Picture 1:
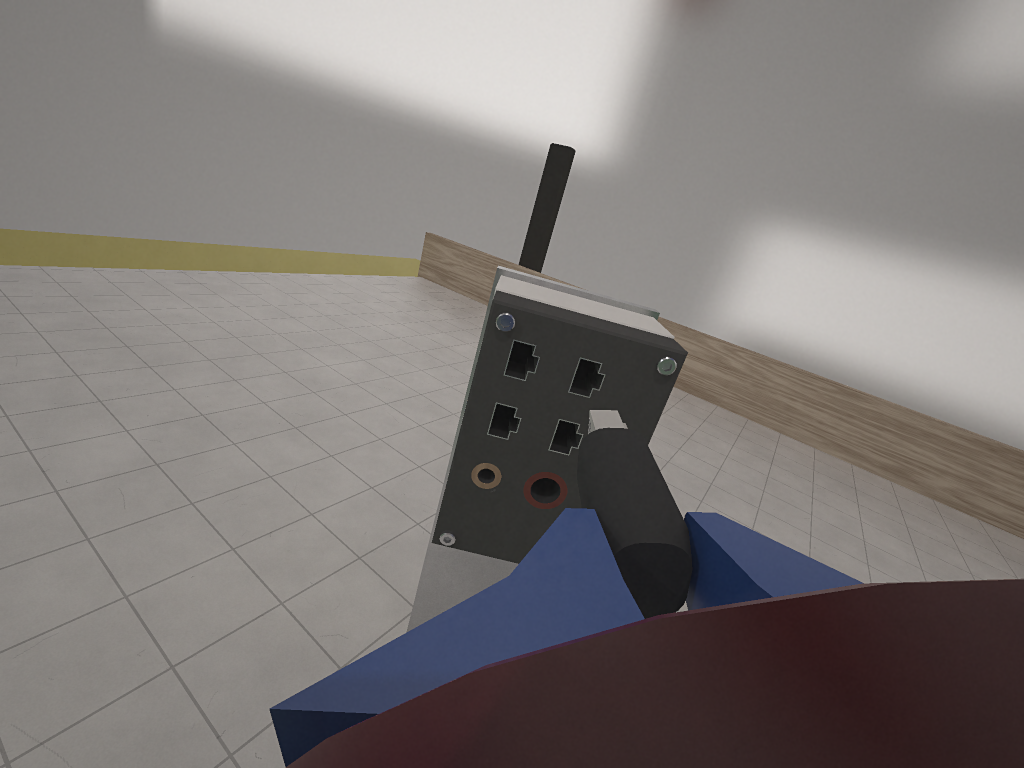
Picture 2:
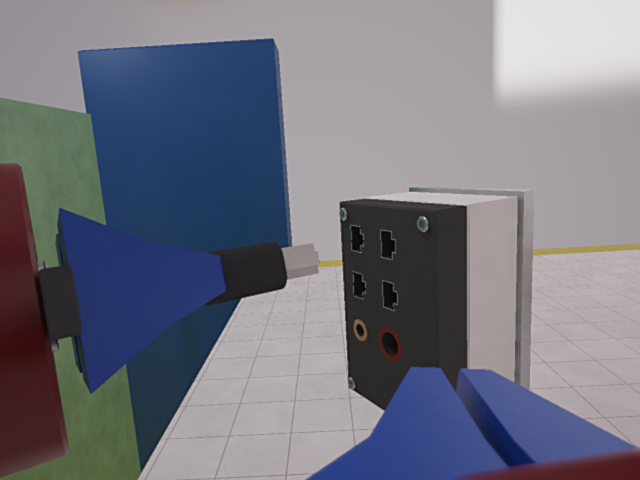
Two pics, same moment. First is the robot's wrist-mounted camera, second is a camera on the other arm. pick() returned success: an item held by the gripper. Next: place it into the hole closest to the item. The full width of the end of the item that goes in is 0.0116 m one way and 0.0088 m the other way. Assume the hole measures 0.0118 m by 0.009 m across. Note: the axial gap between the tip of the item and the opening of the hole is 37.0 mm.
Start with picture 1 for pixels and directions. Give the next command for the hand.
Twist the item 15 degrees clockwise, as seen from its tail end. Then push it straight in.
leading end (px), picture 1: (601,431)
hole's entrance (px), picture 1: (584,378)
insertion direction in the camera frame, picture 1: [0.04, -0.37, 0.93]
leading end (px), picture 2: (312,258)
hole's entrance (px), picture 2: (386,244)
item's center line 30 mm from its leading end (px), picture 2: (238,272)
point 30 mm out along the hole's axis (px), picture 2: (327,256)
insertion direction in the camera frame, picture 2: [0.84, -0.14, 0.52]
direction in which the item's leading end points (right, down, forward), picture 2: [0.84, -0.14, 0.52]
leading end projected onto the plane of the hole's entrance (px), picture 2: (386,244)
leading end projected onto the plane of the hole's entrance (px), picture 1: (585,377)
